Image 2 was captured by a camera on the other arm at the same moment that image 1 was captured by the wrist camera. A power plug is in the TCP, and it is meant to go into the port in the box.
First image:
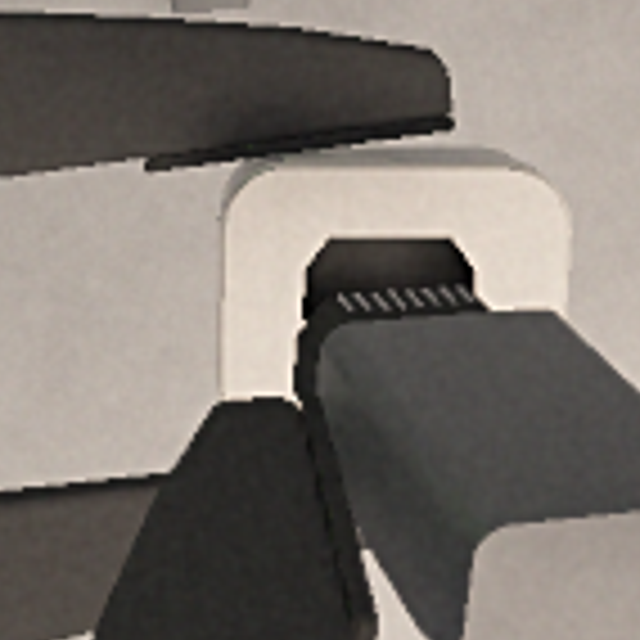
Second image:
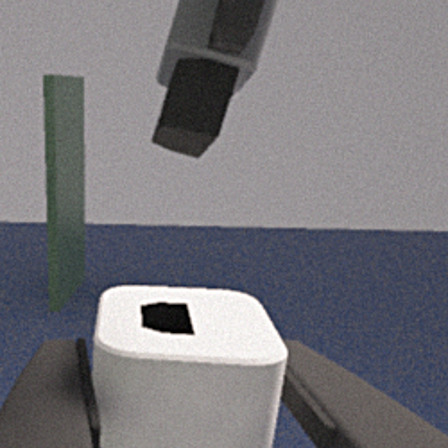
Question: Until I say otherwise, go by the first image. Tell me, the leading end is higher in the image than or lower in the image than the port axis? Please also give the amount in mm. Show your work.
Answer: Leading end at (392,335), port at (389,279)
Gap along the axis ≈ 30.9 mm
Pushed straight in, it lands at (365,277)
Its miss has a component of 2.0 px toward the top of the picture
Scale that way ≈ 9.24 px/mm
Offset = 2.0 / 9.24 = 0.2 mm
Answer: higher, 0.2 mm

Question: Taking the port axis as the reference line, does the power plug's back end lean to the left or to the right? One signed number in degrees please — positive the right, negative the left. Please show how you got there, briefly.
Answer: Leading end at (392,335)
30 mm back along its center line: (536,513)
If it were straight, that would be at (431,422)
The difference has a component of 114.6 px to the right
At about 14.35 px/mm, that's 114.6 / 14.35 = 8.0 mm
Its back end leans asin(8.0 / 30) = 15° that way, so its leading end points to the left
Answer: 15

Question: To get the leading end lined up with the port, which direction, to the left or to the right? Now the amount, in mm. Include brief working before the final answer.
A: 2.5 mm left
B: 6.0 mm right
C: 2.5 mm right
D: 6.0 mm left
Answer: Leading end at (392,335), port at (389,279)
Gap along the axis ≈ 30.9 mm
Pushed straight in, it lands at (365,277)
Its miss has a component of 23.8 px to the left
Scale that way ≈ 9.42 px/mm
Offset = 23.8 / 9.42 = 2.5 mm
Answer: C

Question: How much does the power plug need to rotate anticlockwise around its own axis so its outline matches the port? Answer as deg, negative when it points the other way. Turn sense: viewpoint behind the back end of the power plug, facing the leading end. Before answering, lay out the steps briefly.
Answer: Across its leading end, its midline runs from (294,343) to (487,327)
Matched to the port, that would run from (294,342) to (487,328)
So it's rolled about 0°
Answer: 0

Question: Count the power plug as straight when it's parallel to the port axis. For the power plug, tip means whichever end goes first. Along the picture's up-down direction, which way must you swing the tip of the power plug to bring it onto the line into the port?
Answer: Downward
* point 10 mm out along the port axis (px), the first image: (398,296)
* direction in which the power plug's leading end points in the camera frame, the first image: [-0.20, -0.46, 0.87]
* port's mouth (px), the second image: (165,316)
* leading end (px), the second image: (180,142)
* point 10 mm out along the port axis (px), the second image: (170,263)
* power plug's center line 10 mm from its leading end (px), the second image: (200,79)
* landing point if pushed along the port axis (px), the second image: (165,321)
